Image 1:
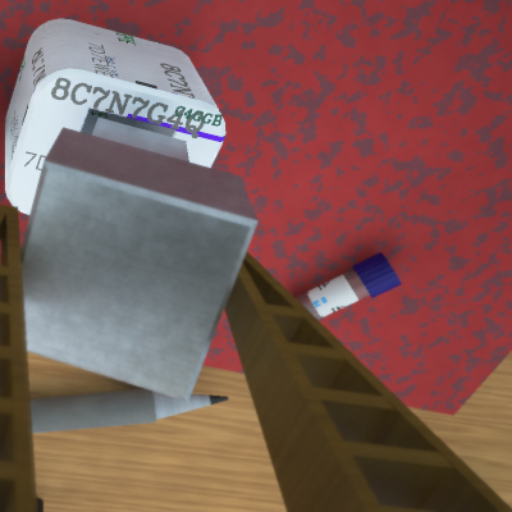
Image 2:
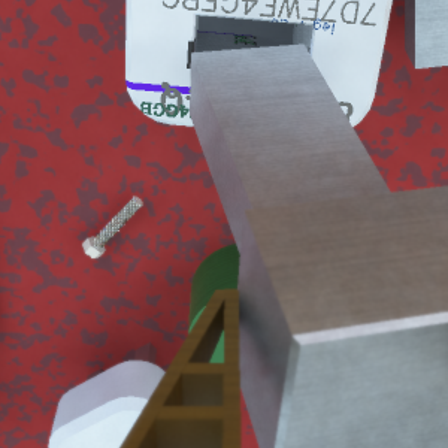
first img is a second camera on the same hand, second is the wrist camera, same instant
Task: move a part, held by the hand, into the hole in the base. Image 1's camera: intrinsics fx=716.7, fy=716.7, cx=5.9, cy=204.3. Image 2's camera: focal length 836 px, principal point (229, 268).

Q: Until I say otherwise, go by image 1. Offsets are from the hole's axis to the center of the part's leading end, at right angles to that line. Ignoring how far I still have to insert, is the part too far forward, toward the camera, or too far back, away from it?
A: It's too far forward.
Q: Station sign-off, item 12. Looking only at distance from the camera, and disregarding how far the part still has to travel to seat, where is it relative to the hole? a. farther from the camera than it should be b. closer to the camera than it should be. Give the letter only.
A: b
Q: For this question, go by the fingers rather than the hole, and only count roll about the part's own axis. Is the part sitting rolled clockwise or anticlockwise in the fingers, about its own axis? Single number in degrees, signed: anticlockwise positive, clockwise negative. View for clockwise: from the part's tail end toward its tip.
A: -3.0
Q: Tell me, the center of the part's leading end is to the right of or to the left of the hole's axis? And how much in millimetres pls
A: 2.2 mm right
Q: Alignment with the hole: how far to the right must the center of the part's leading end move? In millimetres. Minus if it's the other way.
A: -2.2
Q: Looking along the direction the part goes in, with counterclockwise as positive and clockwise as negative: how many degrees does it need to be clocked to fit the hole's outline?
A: -3.3°
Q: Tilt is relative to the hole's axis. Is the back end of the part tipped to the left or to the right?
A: left
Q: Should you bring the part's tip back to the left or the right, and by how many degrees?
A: The left, 5.9°
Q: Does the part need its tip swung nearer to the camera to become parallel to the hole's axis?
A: Yes
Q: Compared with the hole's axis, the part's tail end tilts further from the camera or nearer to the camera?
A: Nearer
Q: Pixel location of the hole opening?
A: (123, 144)
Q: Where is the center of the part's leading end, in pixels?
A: (133, 155)
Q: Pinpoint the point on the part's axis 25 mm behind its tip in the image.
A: (131, 179)
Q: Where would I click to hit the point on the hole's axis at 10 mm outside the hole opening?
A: (127, 161)
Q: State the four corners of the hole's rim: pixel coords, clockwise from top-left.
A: (89, 108), (175, 130), (154, 178), (71, 158)
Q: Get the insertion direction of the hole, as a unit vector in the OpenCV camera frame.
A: [0.00, -0.54, 0.84]
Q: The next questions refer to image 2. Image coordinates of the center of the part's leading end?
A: (245, 79)
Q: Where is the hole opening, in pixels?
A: (251, 57)
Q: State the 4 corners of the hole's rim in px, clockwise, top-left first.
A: (195, 15), (313, 25), (303, 97), (191, 88)
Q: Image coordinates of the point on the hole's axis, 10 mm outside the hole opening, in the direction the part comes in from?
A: (252, 72)
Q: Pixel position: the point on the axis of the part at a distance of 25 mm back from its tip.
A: (276, 144)
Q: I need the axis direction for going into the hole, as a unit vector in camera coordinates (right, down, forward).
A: [0.00, -0.54, 0.84]
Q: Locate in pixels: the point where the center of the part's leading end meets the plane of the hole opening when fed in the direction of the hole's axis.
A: (245, 65)
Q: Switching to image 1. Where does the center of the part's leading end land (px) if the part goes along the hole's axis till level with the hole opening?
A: (129, 139)
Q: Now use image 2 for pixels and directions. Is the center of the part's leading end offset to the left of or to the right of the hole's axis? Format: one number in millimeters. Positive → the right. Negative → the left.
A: -1.5
